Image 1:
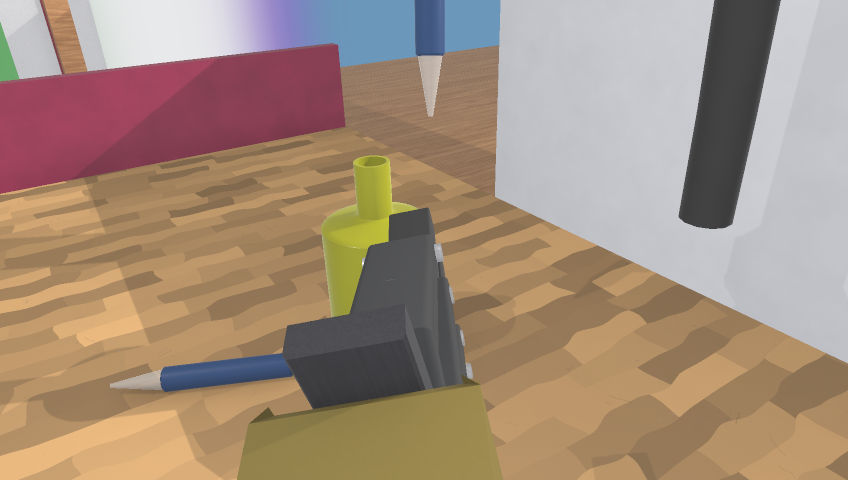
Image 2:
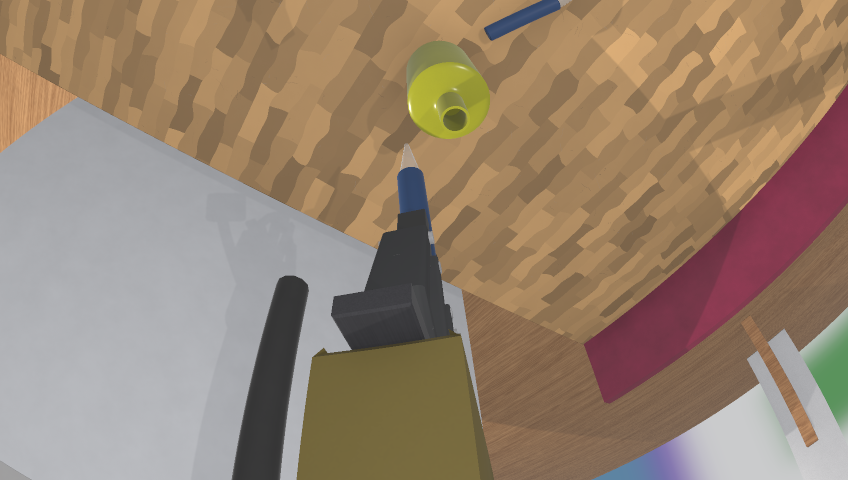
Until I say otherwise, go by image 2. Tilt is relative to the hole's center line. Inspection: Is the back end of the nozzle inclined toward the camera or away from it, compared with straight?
The back end is inclined 11° away from the camera.

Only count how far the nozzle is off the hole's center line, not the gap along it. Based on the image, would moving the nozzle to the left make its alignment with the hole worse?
Yes

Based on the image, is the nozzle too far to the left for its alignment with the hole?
Yes
